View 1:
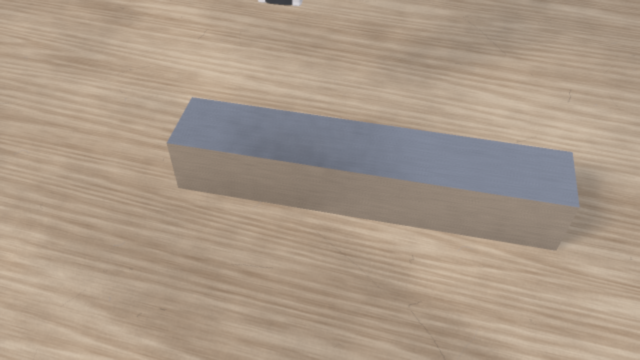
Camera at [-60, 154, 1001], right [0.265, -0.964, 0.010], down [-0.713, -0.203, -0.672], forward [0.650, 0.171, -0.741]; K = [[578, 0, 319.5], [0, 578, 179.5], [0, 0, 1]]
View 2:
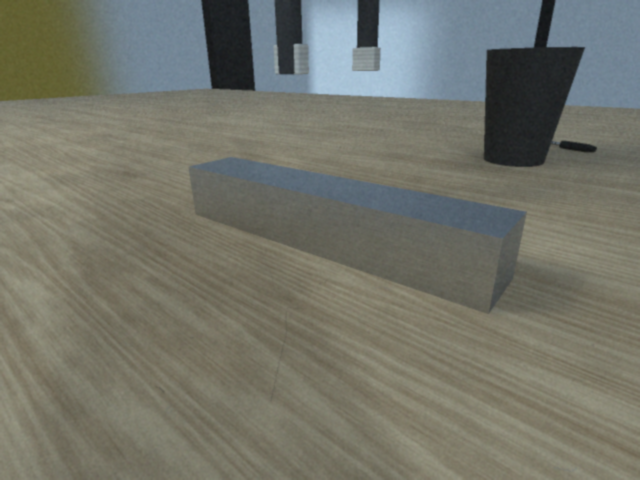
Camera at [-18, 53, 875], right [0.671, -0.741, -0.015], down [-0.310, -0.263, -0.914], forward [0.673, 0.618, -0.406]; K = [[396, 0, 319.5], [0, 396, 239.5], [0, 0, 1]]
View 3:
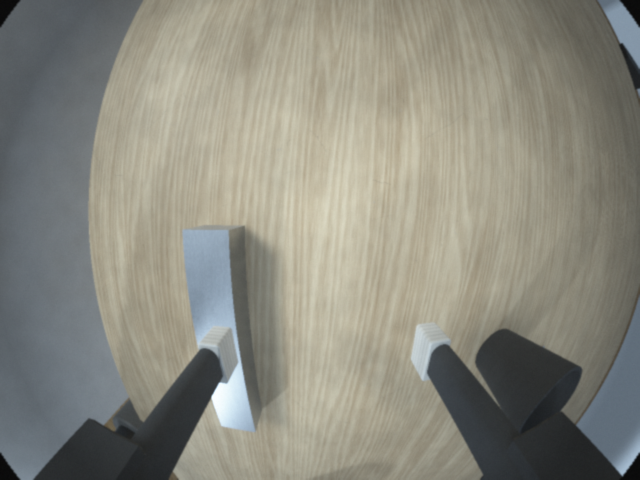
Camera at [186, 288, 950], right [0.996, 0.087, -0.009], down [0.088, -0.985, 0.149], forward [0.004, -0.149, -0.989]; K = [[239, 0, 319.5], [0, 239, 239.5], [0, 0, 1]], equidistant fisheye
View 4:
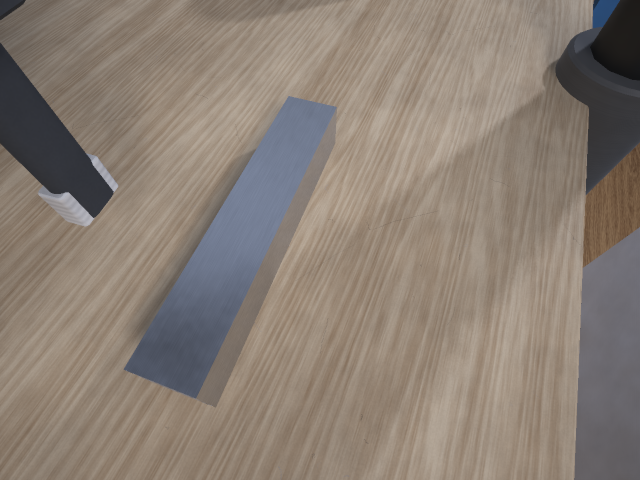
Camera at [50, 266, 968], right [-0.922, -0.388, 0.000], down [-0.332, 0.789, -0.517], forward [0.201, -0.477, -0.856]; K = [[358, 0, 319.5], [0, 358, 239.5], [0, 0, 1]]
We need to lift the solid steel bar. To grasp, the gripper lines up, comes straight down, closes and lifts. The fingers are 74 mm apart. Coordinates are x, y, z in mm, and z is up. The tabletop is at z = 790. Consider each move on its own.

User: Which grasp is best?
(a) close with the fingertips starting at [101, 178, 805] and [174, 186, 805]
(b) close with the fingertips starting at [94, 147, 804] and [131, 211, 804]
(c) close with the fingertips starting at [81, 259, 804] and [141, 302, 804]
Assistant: (a)

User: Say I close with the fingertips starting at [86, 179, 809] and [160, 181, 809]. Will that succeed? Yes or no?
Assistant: Yes

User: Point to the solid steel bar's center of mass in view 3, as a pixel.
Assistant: [226, 344]

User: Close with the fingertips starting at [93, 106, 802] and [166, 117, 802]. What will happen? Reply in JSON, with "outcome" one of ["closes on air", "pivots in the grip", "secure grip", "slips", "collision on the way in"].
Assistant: {"outcome": "pivots in the grip"}

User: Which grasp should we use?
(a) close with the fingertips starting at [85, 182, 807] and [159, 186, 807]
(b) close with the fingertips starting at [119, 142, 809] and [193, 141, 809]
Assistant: (a)

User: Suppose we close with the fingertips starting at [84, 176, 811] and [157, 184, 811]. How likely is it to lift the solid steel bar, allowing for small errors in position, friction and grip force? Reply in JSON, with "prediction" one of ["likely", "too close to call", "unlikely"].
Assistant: {"prediction": "likely"}

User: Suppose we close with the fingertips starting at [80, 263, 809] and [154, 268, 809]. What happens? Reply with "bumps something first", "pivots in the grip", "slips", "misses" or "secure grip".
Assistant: pivots in the grip

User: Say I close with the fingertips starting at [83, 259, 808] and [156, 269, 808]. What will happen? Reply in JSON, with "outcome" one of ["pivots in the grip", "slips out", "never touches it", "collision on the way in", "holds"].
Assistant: {"outcome": "pivots in the grip"}
